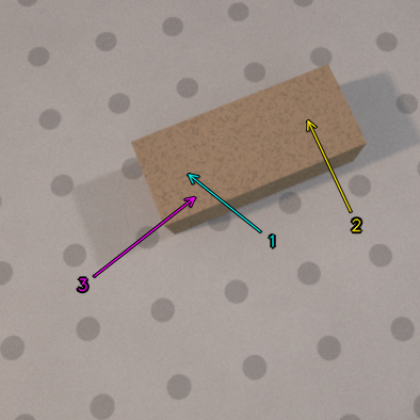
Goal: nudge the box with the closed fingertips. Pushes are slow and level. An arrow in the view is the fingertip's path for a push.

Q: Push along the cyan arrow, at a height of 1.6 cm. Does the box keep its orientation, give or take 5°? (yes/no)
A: no
